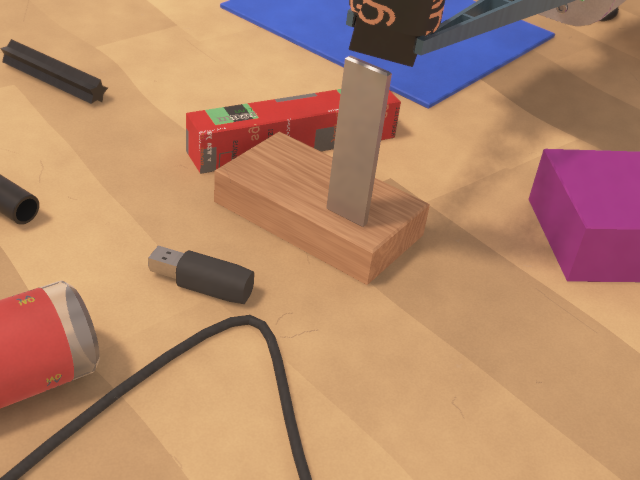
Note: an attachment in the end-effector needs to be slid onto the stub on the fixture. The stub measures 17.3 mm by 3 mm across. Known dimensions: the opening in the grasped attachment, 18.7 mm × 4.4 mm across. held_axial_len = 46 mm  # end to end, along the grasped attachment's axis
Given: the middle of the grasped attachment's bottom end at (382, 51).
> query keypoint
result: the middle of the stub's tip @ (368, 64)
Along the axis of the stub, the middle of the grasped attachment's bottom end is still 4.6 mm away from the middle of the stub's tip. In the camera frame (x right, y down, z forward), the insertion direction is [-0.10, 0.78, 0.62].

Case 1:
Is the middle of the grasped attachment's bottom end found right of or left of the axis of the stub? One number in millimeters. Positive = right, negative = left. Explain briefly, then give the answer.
Leading end at (382, 51), stub at (368, 64)
Gap along the axis ≈ 4.6 mm
Pushed straight on, it lands at (380, 63)
Its miss has a component of 11.6 px right
Scale that way ≈ 2.95 px/mm
Offset = 11.6 / 2.95 = 3.9 mm
So: 3.9
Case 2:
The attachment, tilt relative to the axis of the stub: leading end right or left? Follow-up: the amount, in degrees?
Left, 6°
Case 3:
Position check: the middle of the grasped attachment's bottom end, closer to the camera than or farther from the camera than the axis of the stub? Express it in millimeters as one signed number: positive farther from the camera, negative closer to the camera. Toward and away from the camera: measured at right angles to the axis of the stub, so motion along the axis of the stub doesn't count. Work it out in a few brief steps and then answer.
Leading end at (382, 51), stub at (368, 64)
Gap along the axis ≈ 4.6 mm
Pushed straight on, it lands at (380, 63)
Its miss has a component of 2.0 px farther from the camera
Scale that way ≈ 1.34 px/mm
Offset = 2.0 / 1.34 = 1.5 mm
So: 1.5
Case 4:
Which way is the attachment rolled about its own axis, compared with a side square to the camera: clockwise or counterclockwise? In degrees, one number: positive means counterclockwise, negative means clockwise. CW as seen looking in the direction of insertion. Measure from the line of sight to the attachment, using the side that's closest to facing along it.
3
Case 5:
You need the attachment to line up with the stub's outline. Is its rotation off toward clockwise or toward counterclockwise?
It's off toward counterclockwise.
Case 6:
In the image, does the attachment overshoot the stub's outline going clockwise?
No.
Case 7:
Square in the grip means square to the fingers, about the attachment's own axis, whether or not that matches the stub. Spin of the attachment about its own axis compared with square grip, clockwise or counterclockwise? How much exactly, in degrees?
Counterclockwise, 26°
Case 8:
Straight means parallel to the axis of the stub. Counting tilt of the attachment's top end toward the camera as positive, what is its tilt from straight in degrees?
15°
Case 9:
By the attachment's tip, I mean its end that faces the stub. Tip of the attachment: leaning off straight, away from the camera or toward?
Away
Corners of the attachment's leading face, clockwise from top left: (352, 35), (415, 52), (412, 67), (348, 50)
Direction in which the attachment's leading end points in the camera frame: [-0.17, 0.57, 0.80]
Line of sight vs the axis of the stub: 63°
